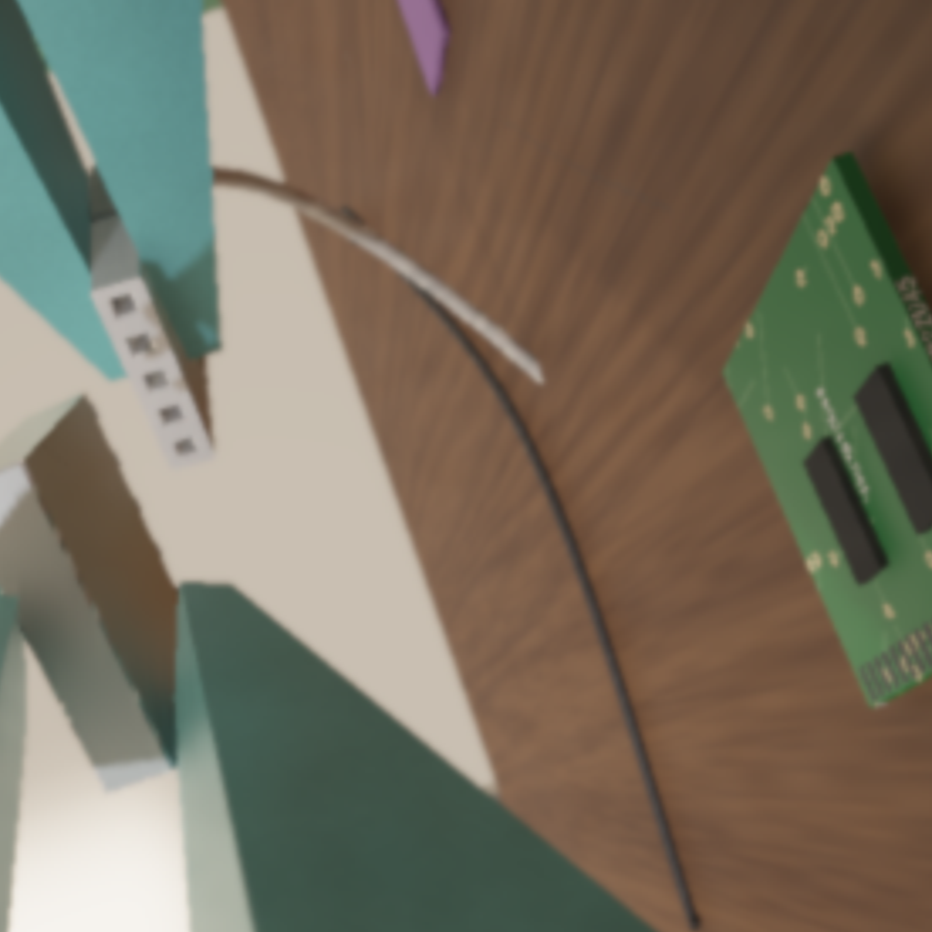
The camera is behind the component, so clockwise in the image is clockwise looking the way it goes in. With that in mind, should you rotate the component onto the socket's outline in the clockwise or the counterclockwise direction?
Rotate it in the clockwise direction.
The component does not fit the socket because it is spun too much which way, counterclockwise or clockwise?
counterclockwise
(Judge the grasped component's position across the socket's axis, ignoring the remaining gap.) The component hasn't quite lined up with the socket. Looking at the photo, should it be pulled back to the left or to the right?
It should be pulled back to the right.
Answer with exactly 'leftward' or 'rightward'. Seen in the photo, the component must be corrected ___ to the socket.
rightward
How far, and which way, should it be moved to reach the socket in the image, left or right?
3.1 mm right
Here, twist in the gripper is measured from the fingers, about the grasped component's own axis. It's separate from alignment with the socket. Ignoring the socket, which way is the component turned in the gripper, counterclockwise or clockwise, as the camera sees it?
It's turned counterclockwise in the gripper.
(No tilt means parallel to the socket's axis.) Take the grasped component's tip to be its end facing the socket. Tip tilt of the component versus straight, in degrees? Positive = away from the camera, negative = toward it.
+30°
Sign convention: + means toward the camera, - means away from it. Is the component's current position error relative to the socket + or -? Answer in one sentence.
The error is -.
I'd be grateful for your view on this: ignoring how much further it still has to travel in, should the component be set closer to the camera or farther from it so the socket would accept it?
closer
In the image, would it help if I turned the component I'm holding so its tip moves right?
No
